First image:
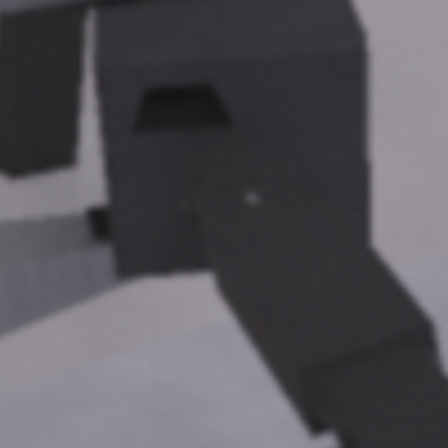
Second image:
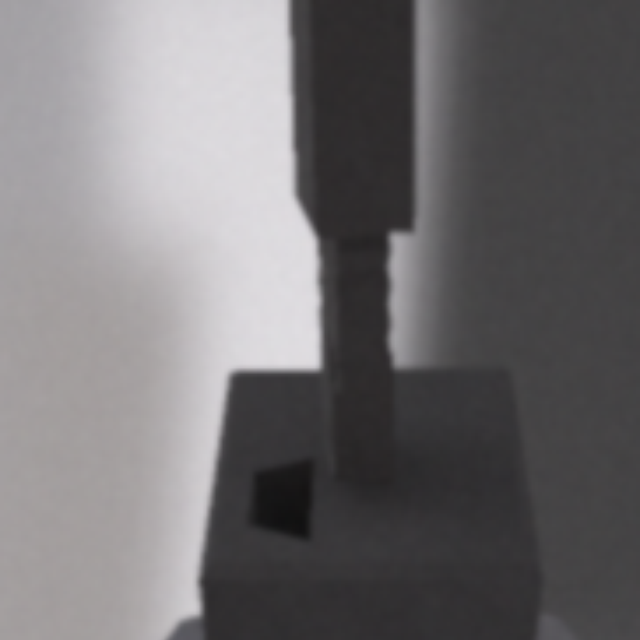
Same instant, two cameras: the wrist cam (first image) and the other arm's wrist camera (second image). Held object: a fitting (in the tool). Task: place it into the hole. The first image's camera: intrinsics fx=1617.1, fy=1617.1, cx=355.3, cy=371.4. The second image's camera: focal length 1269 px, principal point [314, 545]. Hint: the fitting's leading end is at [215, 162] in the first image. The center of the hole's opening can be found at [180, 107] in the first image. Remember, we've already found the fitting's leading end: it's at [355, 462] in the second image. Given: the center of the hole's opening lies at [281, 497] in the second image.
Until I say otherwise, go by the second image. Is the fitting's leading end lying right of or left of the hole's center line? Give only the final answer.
Right
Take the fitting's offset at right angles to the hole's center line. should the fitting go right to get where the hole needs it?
no
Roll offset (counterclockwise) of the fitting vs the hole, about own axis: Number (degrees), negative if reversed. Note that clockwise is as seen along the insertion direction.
10
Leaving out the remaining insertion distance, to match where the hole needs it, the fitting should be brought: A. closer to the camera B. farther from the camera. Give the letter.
A
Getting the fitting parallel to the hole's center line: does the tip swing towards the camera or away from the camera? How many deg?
12° away
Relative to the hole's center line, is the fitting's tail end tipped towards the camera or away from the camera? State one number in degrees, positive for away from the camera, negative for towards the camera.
12
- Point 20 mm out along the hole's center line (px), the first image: [188, 177]
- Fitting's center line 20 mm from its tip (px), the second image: [352, 238]
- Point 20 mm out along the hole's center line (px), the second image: [269, 295]
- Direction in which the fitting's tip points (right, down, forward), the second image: [0.03, 0.87, 0.48]
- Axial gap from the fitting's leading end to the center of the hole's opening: 1.3 mm
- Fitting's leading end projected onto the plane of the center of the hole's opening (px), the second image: [355, 473]
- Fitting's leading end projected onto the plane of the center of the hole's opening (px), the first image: [214, 158]
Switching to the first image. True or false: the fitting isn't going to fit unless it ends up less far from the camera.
True
